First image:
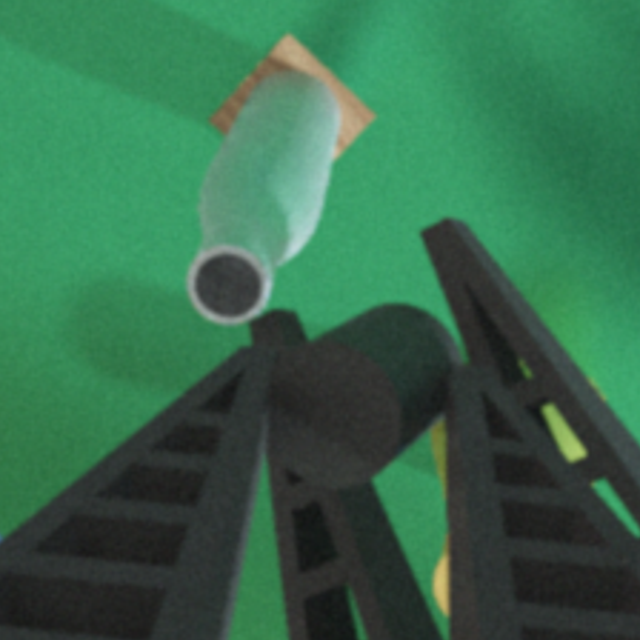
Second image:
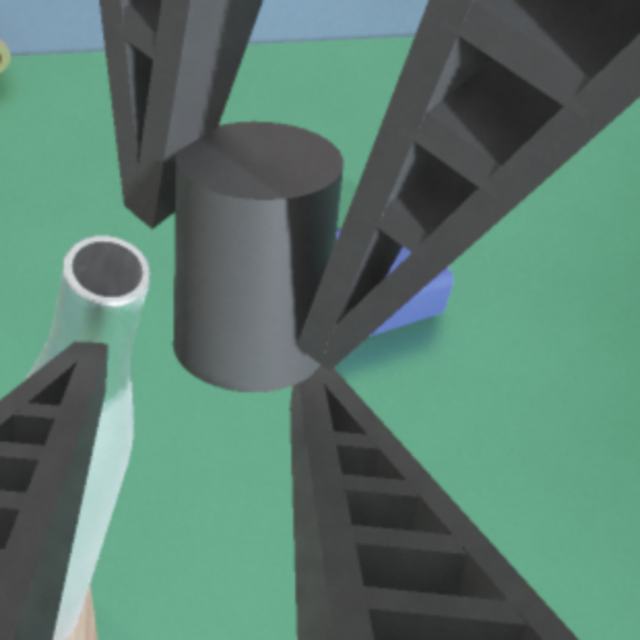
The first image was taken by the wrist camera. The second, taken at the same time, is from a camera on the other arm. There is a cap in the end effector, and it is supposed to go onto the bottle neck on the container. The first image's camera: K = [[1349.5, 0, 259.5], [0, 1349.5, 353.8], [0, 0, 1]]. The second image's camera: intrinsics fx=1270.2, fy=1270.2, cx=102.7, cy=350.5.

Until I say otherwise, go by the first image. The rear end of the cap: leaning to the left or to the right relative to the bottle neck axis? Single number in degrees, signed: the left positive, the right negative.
20

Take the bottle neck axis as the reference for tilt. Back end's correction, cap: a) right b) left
a

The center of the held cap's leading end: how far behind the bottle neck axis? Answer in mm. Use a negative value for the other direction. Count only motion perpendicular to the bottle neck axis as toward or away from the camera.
1.8

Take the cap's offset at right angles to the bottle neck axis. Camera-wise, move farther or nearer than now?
Nearer

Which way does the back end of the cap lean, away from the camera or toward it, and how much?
Toward the camera, 5 degrees.

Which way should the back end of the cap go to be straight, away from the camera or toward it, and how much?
Away from the camera, 5 degrees.
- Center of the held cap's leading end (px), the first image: [399, 367]
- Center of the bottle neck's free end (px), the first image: [228, 286]
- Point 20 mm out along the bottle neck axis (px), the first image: [206, 343]
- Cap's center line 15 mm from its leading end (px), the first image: [356, 397]
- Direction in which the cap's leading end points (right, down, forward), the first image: [0.42, -0.22, 0.88]
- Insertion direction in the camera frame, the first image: [0.11, -0.38, 0.92]
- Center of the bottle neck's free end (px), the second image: [107, 268]
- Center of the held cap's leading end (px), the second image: [248, 347]
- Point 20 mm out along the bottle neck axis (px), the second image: [133, 156]
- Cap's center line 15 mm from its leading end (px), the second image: [255, 228]
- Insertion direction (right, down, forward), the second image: [-0.14, 0.57, 0.81]
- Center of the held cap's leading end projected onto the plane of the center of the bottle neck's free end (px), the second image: [224, 406]
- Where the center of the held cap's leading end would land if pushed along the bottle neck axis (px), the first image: [400, 332]
